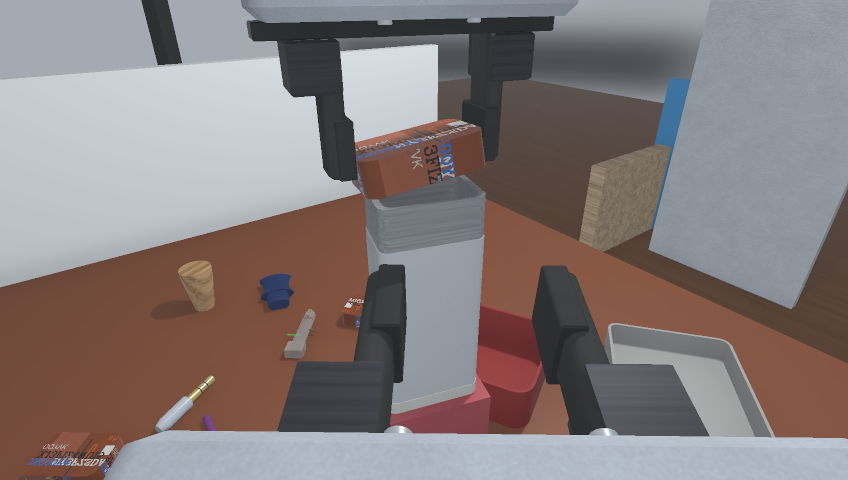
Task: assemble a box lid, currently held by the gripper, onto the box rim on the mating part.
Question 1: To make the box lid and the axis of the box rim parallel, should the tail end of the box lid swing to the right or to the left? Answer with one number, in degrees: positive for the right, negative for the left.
9

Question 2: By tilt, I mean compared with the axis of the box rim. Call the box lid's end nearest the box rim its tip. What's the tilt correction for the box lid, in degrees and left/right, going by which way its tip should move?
9° left

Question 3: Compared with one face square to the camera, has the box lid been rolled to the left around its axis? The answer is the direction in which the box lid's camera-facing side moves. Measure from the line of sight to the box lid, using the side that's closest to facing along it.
no

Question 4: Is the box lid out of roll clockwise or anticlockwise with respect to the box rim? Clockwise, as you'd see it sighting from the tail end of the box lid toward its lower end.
anticlockwise

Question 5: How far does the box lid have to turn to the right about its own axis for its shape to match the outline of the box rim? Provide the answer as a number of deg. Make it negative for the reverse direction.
-3

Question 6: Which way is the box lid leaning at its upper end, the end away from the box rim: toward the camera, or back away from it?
Back away from it

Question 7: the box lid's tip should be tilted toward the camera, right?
no

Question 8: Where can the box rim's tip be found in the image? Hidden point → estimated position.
[423, 190]

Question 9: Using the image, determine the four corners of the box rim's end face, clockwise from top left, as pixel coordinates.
[361, 184], [461, 172], [489, 195], [378, 211]

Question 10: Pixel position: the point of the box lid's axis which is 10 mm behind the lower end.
[413, 151]

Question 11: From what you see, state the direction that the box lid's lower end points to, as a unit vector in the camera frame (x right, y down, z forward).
[0.17, 0.88, 0.44]

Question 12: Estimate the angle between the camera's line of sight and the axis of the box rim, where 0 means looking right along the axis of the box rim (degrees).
68°

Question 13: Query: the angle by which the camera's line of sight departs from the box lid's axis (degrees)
72°

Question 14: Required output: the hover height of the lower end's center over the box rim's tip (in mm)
8 mm

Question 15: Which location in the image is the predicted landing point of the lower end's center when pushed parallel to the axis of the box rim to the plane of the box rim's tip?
[417, 190]

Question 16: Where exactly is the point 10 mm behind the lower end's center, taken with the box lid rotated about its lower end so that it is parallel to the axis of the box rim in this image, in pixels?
[417, 151]

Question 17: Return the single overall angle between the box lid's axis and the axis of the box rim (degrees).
10°
